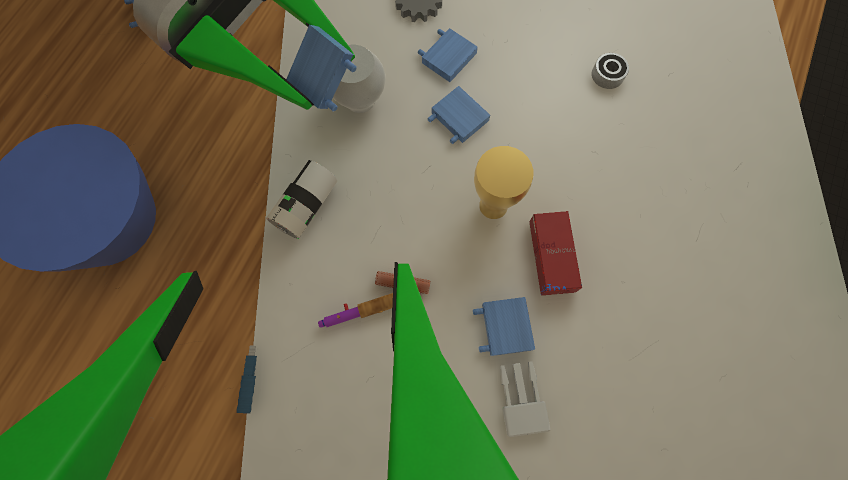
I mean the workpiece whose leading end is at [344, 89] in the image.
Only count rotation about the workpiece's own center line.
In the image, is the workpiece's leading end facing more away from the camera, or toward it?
Toward
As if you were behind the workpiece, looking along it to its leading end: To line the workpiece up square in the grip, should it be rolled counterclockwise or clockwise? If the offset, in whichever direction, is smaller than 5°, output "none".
Counterclockwise
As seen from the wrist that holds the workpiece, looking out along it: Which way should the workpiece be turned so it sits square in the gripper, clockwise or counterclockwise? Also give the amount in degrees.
28° counterclockwise
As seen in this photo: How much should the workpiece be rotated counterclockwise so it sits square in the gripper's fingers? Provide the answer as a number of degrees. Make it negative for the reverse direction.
-28
